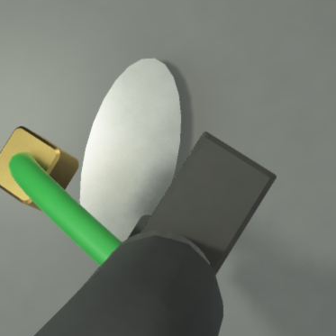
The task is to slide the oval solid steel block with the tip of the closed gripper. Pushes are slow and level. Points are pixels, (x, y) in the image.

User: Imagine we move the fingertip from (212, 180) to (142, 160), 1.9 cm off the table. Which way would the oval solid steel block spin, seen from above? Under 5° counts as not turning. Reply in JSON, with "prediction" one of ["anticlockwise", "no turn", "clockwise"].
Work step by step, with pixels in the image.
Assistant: In the image, it goes mostly left.
The center of mass is at (131, 158).
The push's line passes through the center of mass.
Pushing left, through the center of mass, slides it with almost no turn.
Answer: {"prediction": "no turn"}
